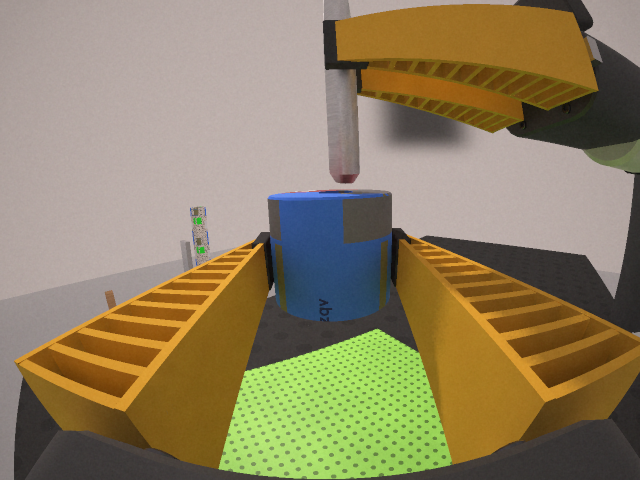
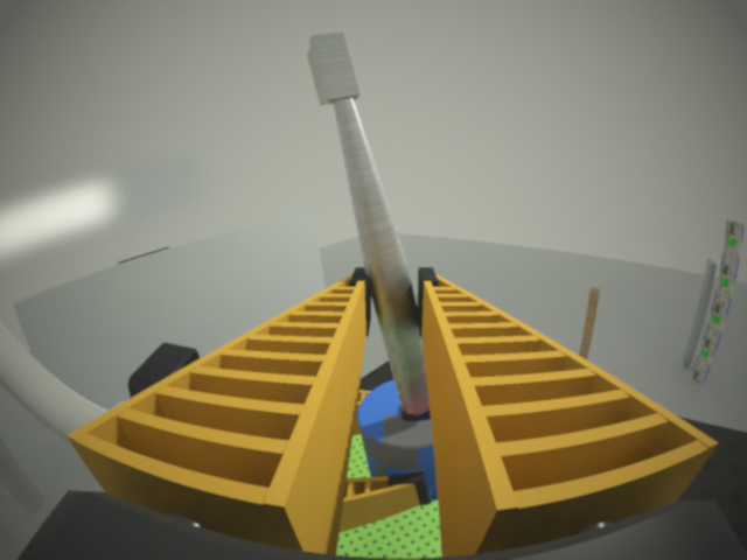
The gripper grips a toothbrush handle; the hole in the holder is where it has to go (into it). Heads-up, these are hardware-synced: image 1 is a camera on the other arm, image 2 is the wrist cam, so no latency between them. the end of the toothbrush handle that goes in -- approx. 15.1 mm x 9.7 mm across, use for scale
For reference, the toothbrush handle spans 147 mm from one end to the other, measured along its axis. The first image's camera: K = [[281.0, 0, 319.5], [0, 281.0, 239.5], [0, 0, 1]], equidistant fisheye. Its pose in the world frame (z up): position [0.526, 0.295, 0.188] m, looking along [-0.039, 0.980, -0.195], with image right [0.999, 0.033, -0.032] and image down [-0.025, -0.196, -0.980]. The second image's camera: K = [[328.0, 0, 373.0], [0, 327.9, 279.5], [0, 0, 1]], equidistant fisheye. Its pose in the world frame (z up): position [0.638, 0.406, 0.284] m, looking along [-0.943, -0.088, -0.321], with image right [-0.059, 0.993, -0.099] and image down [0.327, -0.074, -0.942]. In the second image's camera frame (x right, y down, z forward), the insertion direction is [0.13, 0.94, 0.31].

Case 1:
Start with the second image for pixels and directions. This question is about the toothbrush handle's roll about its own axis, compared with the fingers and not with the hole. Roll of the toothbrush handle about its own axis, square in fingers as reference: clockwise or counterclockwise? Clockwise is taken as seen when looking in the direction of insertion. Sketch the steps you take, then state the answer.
Across its leading end, its midline runs from (411, 414) to (429, 404)
Square in the fingers, that would run from (410, 411) to (431, 407)
So it's rolled about 27° counterclockwise
Final answer: Counterclockwise
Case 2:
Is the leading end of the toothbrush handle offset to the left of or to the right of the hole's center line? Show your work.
Leading end at (420, 409), hole at (418, 410)
Gap along the axis ≈ 3.9 mm
Pushed straight in, it lands at (421, 415)
Its miss has a component of 2.1 px right
Scale that way ≈ 2.31 px/mm
Offset = 2.1 / 2.31 = 0.9 mm
Final answer: Right
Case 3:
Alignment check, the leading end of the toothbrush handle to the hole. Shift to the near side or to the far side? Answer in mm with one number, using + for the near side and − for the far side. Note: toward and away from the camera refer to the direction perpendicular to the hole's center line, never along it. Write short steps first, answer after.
The second image: leading end at (420, 409), hole at (418, 410)
The first image: leading end at (344, 182), hole at (335, 192)
Let g be the gap along the axis, d the offset away from the second image's camera, and s the offset to the right in the second image
s ≈ 0.9 mm
In the second image it looks 0.4 mm out along the axis: 0.75 g + 0.67 d = 0.4
In the first image it looks 3.8 mm across the axis (right is positive): -1.0 d - 0.01 s = 3.8
Solving: g = 3.9 mm, d = -3.8 mm
Final answer: -3.8
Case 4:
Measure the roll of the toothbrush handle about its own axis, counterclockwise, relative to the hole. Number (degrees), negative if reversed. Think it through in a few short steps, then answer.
Across its leading end, its midline runs from (411, 414) to (429, 404)
Matched to the hole, that would run from (410, 411) to (431, 407)
So it's rolled about 27° counterclockwise
Final answer: 27
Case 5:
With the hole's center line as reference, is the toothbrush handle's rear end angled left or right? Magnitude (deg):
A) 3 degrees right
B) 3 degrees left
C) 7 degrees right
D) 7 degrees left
D
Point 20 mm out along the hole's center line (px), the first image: (333, 143)
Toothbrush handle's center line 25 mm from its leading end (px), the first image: (342, 121)
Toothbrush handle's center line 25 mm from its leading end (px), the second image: (409, 361)
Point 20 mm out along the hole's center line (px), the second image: (415, 373)
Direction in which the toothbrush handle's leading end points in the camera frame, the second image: [0.24, 0.92, 0.30]
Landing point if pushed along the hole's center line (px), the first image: (344, 191)
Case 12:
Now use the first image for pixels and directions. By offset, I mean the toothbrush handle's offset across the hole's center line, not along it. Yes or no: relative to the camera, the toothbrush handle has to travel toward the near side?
Yes
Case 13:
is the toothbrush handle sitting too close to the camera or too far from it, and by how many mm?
too far from the camera, 1.0 mm
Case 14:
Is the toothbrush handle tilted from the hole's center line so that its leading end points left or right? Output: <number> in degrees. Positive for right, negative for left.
0
